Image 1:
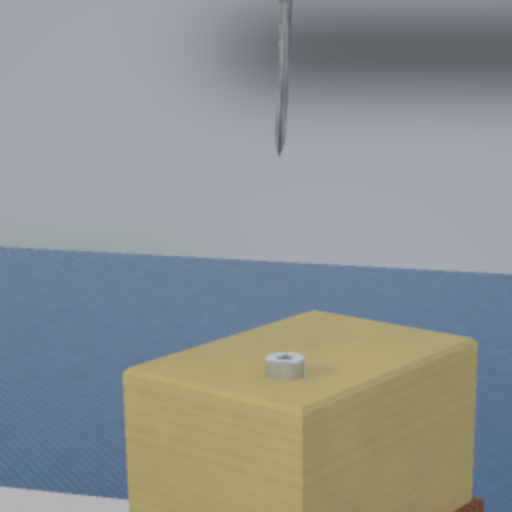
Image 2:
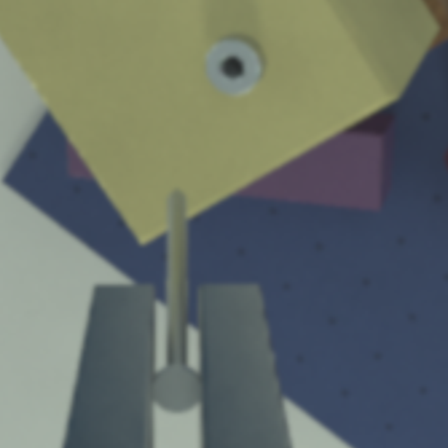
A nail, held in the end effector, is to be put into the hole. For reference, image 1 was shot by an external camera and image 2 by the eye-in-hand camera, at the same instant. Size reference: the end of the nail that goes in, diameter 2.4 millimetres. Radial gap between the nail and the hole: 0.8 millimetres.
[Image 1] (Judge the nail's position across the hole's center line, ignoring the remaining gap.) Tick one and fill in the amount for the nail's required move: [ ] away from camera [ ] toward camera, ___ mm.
Away from camera, 6.3 mm
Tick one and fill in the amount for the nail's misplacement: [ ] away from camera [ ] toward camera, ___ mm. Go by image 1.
Toward camera, 6.3 mm
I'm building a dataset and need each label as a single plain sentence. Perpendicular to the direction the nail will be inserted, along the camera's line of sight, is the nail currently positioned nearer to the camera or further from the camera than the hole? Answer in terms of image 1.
It is positioned nearer to the camera.
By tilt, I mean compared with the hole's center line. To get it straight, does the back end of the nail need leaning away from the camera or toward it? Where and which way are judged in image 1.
Away from the camera
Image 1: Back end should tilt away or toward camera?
away
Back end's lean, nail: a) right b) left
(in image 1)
a
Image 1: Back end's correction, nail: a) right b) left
b
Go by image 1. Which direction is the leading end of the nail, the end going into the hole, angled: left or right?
left
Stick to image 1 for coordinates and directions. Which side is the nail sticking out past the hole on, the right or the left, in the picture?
left
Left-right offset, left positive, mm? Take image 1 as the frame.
1.1 mm
